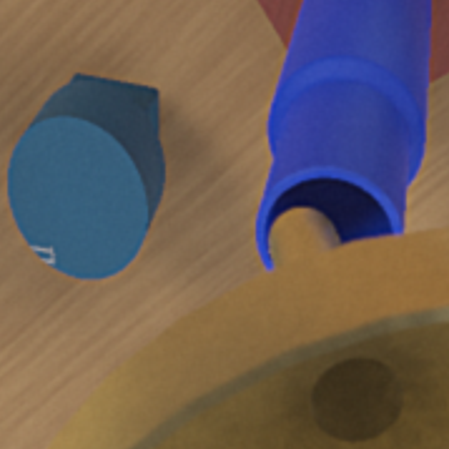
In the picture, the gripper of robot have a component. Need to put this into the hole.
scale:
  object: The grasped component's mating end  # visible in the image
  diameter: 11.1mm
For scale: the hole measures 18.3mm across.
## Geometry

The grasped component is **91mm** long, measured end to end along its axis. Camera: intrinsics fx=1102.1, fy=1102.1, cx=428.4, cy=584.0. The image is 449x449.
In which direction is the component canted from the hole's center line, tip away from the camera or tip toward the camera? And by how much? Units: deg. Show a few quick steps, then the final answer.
Tip at (302, 241)
30 mm back along its center line: (337, 342)
If it were straight, that would be at (276, 369)
The difference has a component of 34.7 px toward the camera
At about 7.74 px/mm, that's 34.7 / 7.74 = 4.5 mm
Its rear end leans asin(4.5 / 30) = 9° that way, so its tip points away from the camera
=> away, 9°

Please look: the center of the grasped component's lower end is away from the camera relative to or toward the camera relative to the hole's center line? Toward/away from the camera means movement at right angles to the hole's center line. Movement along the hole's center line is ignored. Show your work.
Tip at (302, 241), hole at (329, 240)
Gap along the axis ≈ 10.3 mm
Pushed straight in, it lands at (310, 206)
Its miss has a component of 28.7 px toward the camera
Scale that way ≈ 6.73 px/mm
Offset = 28.7 / 6.73 = 4.3 mm
=> toward

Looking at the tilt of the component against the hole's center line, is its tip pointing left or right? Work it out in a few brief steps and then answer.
Tip at (302, 241)
30 mm back along its center line: (337, 342)
If it were straight, that would be at (276, 369)
The difference has a component of 54.6 px right
At about 9.18 px/mm, that's 54.6 / 9.18 = 5.9 mm
Its rear end leans asin(5.9 / 30) = 11° that way, so its tip points left
=> left

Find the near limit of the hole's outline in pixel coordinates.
(341, 179)

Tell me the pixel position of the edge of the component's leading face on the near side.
(307, 208)

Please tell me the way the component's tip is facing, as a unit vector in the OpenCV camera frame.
[-0.21, -0.60, 0.77]
